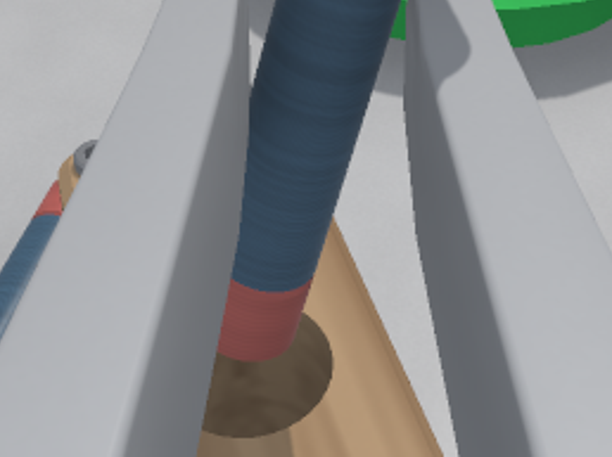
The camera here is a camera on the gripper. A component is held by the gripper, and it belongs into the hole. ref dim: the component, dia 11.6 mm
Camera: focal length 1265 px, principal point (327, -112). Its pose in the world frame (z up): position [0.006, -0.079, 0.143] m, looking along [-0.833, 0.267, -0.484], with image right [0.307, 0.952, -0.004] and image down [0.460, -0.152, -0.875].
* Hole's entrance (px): (247, 363)
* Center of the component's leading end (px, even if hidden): (242, 326)
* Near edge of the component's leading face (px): (244, 360)
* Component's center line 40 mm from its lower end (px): (331, 20)
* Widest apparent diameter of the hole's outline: 173 px
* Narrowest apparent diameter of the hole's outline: 139 px
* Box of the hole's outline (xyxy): [160, 297, 332, 437]
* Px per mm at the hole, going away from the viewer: 7.2
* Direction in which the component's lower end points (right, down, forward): [-0.24, 0.88, 0.41]
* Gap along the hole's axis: 7 mm
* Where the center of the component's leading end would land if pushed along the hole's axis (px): (244, 374)
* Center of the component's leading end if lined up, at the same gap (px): (244, 316)
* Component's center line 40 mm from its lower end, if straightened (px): (226, 26)

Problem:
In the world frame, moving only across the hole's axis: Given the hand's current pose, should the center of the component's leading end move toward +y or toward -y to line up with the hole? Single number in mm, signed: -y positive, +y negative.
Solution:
-1

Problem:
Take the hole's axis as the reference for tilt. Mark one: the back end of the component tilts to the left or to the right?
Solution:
right

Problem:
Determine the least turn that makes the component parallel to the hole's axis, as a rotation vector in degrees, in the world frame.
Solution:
[15, -1, 0]

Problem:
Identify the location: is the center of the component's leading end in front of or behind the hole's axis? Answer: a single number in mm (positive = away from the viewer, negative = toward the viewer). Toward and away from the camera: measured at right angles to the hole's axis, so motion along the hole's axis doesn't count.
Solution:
-1

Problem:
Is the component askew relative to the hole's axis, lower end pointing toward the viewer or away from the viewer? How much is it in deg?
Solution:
Toward, 2.6 degrees

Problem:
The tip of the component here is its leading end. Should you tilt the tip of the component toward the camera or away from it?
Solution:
away

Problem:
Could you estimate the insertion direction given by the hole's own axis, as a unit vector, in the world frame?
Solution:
[0.00, 0.00, -1.00]
